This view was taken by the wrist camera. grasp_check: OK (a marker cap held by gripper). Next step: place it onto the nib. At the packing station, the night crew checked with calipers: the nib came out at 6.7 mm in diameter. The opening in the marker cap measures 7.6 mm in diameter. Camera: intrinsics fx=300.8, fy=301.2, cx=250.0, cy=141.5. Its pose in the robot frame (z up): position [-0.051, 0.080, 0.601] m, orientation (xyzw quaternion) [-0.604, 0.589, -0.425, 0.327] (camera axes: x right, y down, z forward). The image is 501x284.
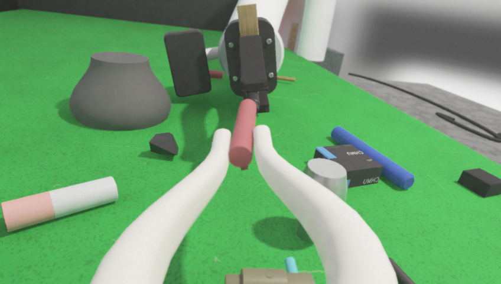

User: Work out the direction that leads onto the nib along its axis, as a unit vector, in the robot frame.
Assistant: [1.00, -0.04, 0.02]
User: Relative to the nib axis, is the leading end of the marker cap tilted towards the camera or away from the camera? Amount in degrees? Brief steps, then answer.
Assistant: If it were straight, the marker cap would be seen about 20° from end-on
It's seen about 20° from end-on
Its rear end leans 20 - 20 = 0°
Answer: 0°
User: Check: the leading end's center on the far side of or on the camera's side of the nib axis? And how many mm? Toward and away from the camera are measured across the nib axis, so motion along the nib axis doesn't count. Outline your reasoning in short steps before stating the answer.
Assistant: Leading end at (248,107), nib at (253,114)
Gap along the axis ≈ 3.2 mm
Pushed straight on, it lands at (247,105)
Its miss has a component of 9.3 px towards the camera
Scale that way ≈ 1.64 px/mm
Offset = 9.3 / 1.64 = 5.7 mm
Answer: camera's side, 5.7 mm
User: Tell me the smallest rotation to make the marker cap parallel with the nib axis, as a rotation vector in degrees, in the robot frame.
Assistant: [0, 1, 4]
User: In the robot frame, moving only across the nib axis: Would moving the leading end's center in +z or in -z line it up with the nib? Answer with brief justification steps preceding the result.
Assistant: Move right ≈ 3.1 mm, along [-0.04, -0.98, 0.18]
Move away from the camera ≈ 5.7 mm, along [0.01, -0.18, -0.98]
z: 3.1 × 0.18 + 5.7 × -0.98 = -5.0 mm
Answer: -z
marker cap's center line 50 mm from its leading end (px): (241,149)
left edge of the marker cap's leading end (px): (239,107)
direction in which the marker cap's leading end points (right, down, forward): [0.05, -0.45, 0.89]
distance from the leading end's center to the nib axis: 6.5 mm
